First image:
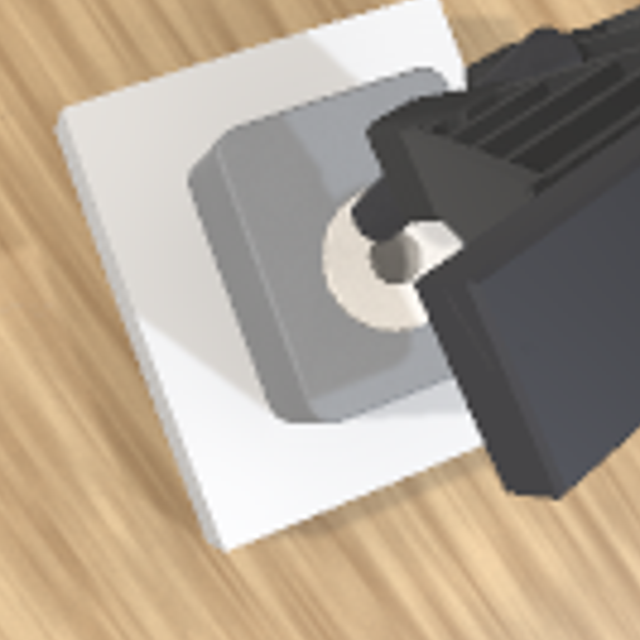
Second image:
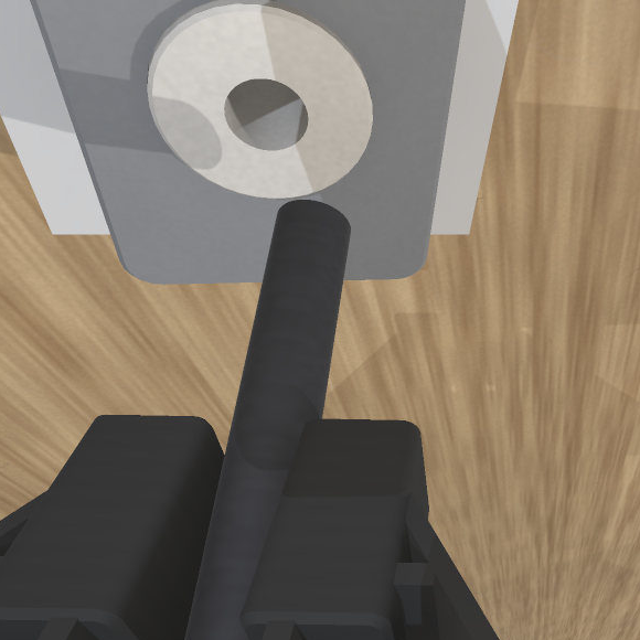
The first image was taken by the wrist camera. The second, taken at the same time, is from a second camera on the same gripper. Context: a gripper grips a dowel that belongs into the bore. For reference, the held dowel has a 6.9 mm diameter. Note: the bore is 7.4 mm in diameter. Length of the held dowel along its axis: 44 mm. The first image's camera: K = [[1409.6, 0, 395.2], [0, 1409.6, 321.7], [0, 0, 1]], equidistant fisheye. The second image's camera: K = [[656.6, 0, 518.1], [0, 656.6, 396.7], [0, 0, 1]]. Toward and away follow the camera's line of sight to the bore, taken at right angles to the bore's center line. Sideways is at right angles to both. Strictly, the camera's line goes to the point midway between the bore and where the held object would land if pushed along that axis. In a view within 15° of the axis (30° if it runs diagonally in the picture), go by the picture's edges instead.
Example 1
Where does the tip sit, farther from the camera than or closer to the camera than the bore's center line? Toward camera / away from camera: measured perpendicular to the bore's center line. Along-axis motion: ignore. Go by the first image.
Closer
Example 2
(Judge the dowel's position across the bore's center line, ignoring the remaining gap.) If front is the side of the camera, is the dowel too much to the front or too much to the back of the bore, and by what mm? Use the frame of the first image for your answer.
Too much to the front, 3 mm.
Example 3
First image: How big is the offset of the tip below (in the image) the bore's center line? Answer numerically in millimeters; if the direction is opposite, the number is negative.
-6
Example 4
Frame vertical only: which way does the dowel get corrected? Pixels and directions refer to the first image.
Toward the bottom
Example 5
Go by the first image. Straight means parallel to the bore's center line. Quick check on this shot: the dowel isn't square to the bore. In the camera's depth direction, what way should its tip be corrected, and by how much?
Away from the camera, 14°
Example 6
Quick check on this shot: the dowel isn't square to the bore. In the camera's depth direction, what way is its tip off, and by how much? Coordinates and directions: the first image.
Toward the camera, 14°
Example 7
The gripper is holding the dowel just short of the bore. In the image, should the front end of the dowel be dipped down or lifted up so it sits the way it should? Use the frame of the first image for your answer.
up
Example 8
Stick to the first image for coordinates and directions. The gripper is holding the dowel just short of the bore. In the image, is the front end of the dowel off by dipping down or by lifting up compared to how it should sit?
down
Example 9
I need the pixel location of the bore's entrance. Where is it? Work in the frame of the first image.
(395, 257)
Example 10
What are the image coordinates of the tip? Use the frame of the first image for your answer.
(376, 217)
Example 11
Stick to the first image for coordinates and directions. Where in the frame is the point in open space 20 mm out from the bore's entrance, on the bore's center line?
(444, 239)
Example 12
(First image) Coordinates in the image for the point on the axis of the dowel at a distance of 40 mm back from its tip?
(532, 75)
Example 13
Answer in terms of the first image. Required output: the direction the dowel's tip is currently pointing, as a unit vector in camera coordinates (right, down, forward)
[-0.42, 0.31, 0.85]
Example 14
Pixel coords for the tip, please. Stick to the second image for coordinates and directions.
(314, 224)
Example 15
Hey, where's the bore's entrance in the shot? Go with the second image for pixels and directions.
(267, 116)
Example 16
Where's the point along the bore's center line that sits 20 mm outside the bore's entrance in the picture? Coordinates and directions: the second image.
(280, 266)
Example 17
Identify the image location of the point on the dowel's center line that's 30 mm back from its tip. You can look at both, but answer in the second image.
(257, 534)
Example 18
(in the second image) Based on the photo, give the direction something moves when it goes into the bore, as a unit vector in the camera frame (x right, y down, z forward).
[-0.25, -0.81, 0.53]
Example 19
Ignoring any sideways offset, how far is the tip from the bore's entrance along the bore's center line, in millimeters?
9 mm
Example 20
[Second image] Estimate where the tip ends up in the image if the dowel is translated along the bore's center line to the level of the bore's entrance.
(307, 168)
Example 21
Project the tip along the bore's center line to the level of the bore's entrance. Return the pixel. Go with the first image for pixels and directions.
(358, 226)
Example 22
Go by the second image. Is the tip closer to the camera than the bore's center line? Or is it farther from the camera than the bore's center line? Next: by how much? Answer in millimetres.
Farther, 6 mm
